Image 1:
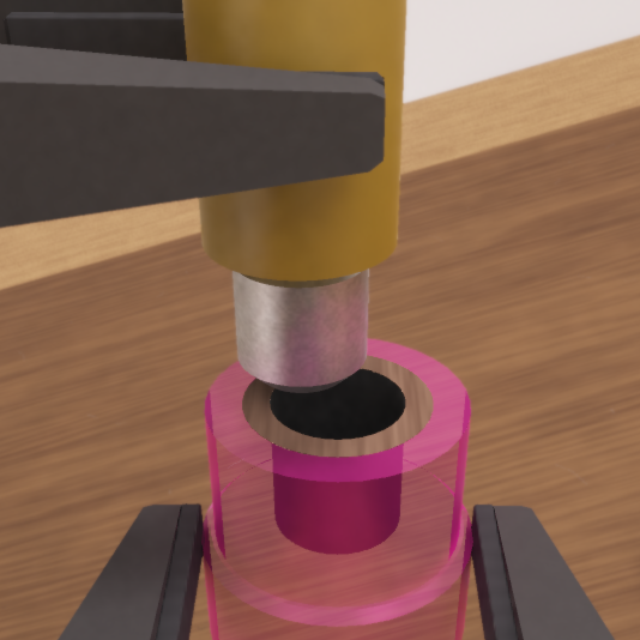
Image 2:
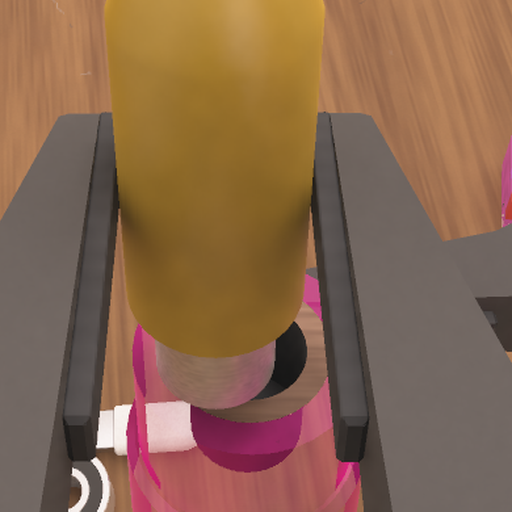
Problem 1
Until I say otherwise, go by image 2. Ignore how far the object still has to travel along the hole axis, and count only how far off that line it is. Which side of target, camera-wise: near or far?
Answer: Near.

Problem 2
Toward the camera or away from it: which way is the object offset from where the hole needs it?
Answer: Toward

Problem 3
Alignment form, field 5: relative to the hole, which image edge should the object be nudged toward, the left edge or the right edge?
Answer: Right edge
